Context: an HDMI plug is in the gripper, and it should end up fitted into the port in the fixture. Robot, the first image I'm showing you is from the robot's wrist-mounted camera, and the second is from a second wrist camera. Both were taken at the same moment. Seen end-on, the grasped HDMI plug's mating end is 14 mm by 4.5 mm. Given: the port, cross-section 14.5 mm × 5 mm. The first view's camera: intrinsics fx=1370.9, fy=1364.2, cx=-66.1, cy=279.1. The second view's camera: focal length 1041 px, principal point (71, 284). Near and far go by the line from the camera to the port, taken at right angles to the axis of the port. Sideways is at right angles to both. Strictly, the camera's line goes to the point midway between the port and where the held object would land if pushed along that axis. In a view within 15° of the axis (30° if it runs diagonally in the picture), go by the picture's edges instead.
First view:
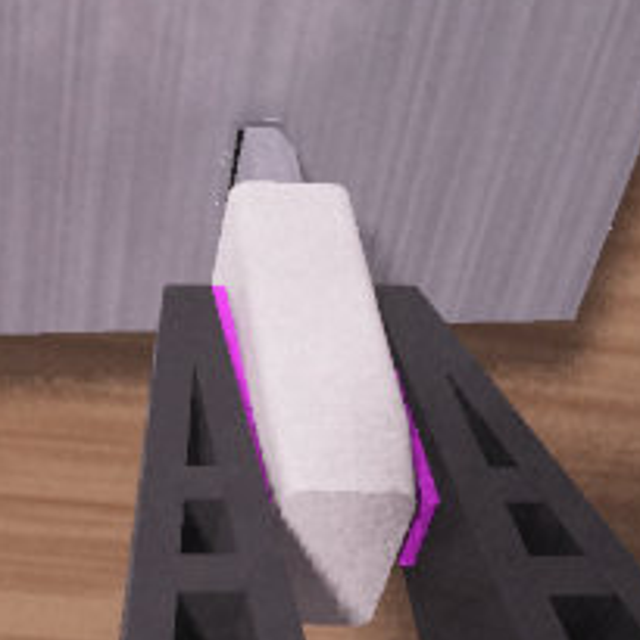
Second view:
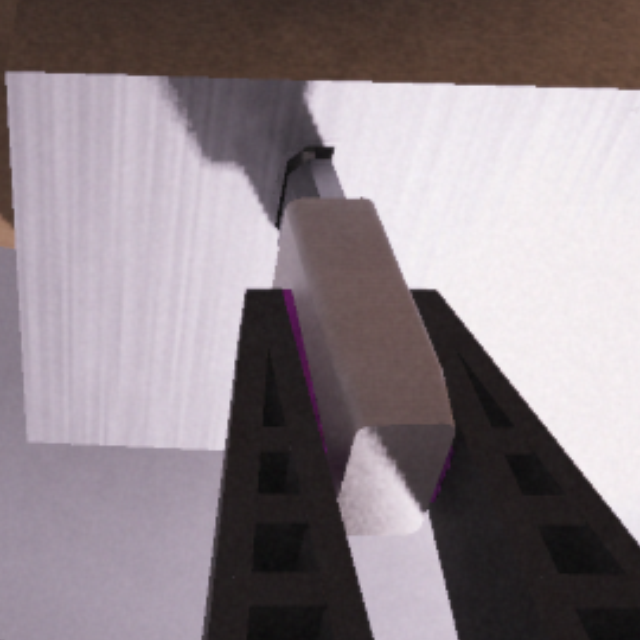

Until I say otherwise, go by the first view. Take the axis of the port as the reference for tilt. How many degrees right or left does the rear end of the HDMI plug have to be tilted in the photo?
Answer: 6° right.
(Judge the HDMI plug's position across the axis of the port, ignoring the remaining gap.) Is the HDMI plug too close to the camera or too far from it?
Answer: Too close
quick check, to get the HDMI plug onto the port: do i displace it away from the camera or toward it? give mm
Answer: away from the camera, 1.2 mm
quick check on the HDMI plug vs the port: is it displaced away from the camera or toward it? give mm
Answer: toward the camera, 1.2 mm
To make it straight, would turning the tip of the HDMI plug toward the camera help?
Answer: No
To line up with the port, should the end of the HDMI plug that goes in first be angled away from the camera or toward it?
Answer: away
